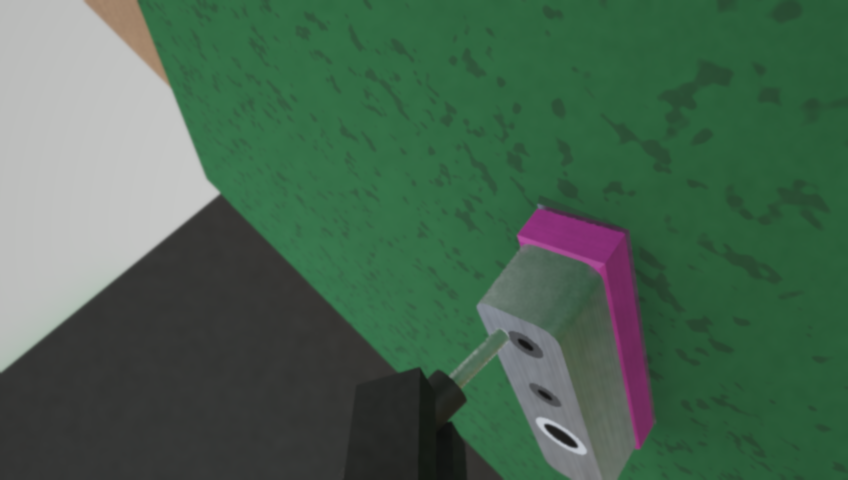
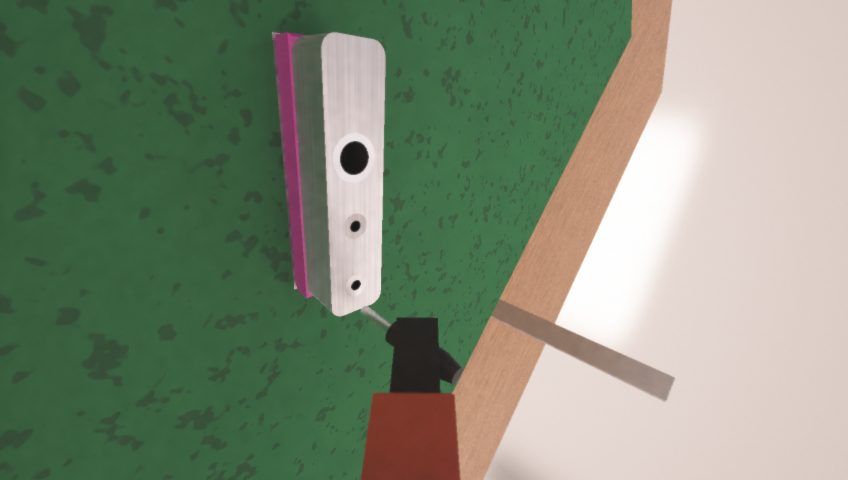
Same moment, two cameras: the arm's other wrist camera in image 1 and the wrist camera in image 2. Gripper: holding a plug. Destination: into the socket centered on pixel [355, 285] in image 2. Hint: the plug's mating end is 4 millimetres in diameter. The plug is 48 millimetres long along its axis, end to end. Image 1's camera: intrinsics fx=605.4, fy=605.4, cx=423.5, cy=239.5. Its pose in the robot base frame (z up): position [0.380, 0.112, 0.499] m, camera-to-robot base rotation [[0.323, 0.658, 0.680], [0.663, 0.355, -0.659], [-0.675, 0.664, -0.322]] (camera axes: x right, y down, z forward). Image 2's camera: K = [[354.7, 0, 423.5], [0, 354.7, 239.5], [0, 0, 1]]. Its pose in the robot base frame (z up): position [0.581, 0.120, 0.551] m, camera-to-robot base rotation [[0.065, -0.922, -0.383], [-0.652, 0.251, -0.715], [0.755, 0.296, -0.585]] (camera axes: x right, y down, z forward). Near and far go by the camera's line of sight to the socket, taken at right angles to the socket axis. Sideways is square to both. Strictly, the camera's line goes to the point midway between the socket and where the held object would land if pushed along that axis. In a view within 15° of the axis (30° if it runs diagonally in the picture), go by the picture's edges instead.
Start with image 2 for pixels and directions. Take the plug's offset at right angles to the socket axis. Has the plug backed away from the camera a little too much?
Yes

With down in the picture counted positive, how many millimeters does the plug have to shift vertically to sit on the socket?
-5.9 mm

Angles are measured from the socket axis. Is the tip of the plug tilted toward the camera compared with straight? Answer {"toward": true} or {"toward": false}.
{"toward": true}

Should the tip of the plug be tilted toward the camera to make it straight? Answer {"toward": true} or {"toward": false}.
{"toward": false}
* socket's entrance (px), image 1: (525, 344)
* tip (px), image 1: (504, 333)
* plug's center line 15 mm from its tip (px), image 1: (460, 376)
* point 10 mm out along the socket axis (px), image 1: (503, 376)
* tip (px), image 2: (363, 309)
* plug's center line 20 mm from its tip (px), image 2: (397, 334)
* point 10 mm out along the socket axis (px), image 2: (370, 295)
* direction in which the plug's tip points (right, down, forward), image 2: [-0.76, -0.37, 0.54]
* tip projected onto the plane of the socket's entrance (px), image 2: (357, 305)
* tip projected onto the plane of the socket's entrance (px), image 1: (513, 320)

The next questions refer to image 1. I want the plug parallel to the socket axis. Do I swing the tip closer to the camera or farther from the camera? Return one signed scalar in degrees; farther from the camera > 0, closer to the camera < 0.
-1
